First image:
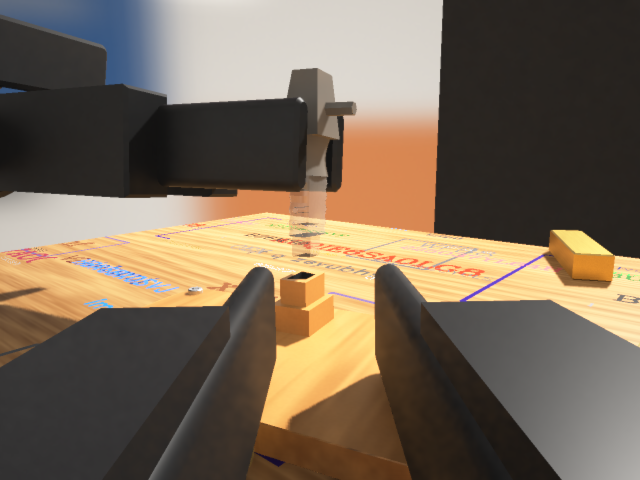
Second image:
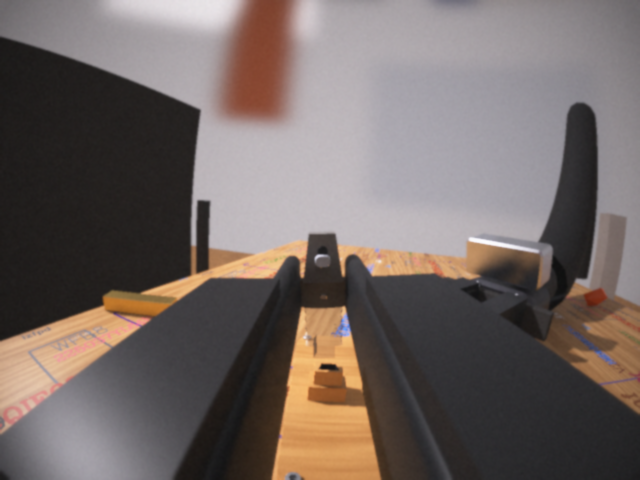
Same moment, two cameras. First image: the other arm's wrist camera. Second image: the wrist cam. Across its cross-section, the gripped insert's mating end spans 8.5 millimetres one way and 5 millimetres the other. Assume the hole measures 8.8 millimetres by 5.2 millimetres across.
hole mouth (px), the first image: (302, 275)
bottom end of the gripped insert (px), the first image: (306, 255)
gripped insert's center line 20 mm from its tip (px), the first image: (309, 183)
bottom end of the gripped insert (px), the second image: (324, 355)
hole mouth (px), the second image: (328, 366)
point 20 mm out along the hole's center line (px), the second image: (332, 323)
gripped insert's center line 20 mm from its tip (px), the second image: (323, 310)
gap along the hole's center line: 5 mm
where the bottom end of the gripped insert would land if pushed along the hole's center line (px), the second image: (323, 366)
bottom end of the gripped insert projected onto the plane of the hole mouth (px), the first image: (307, 274)
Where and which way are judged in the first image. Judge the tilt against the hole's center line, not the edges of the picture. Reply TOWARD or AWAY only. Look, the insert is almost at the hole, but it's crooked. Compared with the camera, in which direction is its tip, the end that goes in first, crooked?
TOWARD
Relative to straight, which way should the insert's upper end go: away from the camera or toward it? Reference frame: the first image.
Its upper end should go toward the camera.
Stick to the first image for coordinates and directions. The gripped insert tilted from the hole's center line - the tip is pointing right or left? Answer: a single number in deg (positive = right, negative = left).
-2
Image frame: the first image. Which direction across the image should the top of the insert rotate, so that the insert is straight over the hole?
Left
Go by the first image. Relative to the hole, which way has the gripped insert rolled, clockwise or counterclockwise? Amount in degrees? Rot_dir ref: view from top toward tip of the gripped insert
1° counterclockwise
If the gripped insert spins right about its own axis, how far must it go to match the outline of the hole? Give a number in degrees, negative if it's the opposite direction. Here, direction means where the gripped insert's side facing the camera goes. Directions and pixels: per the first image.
-1
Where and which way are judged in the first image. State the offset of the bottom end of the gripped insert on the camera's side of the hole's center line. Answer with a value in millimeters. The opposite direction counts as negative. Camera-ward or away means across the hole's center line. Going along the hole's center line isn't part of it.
-2
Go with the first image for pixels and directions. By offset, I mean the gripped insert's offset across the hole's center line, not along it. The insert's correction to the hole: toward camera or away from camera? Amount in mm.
Toward camera, 2 mm.
